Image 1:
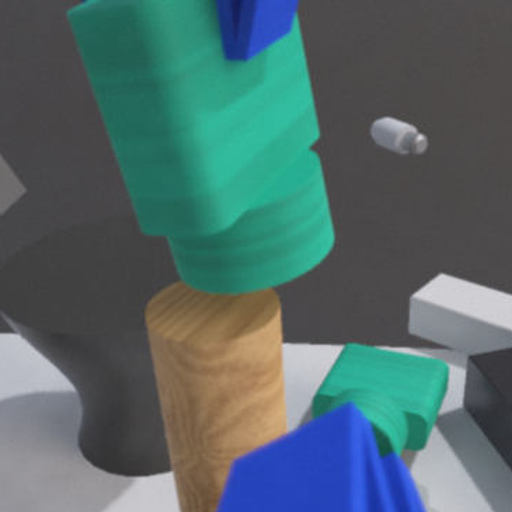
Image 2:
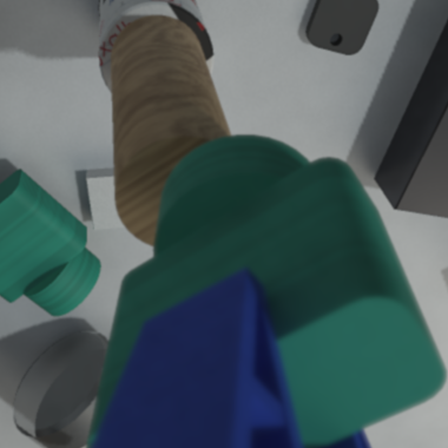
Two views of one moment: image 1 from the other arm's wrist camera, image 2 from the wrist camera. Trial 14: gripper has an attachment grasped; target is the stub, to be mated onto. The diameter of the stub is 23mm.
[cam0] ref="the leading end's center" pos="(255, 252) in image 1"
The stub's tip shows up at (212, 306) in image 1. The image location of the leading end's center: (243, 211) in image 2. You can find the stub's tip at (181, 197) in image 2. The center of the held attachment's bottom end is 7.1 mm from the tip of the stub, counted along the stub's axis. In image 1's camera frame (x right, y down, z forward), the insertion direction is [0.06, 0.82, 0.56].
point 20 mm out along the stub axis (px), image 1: (199, 196)
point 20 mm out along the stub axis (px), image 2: (195, 268)
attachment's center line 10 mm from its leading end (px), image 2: (245, 244)
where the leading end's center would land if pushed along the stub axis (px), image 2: (235, 189)
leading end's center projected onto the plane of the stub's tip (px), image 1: (258, 288)

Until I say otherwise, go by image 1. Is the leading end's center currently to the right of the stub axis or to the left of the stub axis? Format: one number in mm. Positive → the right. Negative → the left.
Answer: 8.2

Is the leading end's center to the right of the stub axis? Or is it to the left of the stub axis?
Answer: right

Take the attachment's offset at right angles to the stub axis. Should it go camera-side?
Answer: Yes.

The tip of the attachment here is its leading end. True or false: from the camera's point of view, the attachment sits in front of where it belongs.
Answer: False

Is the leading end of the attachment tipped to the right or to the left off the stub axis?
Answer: right

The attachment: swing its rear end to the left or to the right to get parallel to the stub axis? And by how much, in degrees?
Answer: 9.1° right

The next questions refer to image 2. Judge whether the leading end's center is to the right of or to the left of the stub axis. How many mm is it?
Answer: 9.3 mm right

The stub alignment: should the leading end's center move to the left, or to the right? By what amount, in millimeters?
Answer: 9.3 mm left
